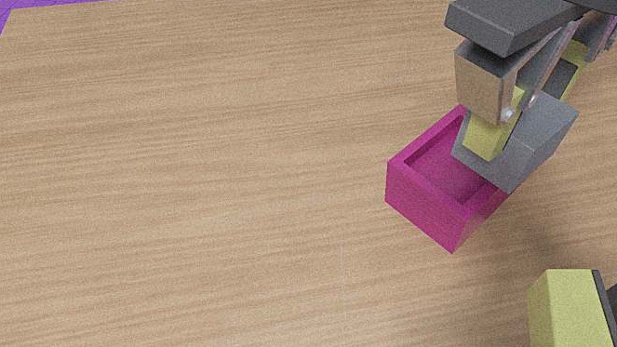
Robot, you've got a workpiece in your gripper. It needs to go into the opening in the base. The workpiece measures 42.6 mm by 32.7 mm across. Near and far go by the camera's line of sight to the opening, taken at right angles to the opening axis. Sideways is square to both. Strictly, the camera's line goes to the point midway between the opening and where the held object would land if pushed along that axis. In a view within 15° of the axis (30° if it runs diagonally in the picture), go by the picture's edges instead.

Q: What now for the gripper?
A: Swing the workpiece's top 3° to the left and 9° nearer to the camera, pivoting on its leading end. Move the workpiece 19 mm to the left and 6 mm further from the camera. Then push it straight in.

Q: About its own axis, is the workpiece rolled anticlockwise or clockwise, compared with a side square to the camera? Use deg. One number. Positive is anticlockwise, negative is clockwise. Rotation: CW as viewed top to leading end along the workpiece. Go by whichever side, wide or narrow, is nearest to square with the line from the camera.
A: -16

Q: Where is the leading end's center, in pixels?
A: (502, 154)

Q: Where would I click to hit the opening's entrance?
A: (461, 156)

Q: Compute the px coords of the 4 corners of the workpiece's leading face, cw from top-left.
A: (449, 154), (498, 121), (552, 154), (508, 195)

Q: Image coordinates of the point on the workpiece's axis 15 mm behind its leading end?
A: (515, 129)

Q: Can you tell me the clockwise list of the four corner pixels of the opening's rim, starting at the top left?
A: (402, 161), (460, 114), (518, 151), (462, 205)

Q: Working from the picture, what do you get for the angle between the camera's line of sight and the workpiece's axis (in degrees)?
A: 55

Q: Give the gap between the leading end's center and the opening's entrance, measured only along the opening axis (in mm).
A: 16

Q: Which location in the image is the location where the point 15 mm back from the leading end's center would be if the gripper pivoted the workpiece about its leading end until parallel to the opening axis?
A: (513, 131)

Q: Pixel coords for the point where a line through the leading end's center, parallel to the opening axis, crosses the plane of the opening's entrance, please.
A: (493, 176)

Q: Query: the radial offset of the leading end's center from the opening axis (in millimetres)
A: 20
